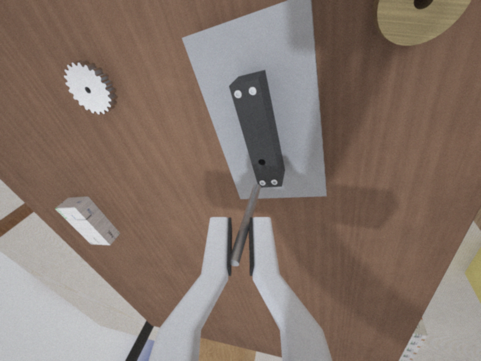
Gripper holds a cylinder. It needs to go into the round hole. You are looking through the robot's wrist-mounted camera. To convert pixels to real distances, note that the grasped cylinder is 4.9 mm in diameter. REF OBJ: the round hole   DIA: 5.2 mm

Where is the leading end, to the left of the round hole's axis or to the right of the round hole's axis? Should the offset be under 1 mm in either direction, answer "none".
right
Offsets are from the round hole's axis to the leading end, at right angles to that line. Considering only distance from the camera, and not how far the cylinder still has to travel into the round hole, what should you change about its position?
Move it farther from the camera
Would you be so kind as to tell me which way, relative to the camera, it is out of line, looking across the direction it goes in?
Toward the camera
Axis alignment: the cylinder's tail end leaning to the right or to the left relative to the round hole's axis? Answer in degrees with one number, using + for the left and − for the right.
-0.4
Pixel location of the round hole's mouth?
(261, 162)
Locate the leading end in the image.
(257, 187)
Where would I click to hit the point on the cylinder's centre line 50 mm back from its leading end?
(235, 256)
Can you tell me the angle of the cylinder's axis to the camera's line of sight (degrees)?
41.5°
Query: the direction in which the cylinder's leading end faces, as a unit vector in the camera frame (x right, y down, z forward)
[0.25, -0.61, 0.75]
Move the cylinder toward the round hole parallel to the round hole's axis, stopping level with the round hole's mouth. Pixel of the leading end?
(265, 161)
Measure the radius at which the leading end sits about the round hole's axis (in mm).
2.5 mm
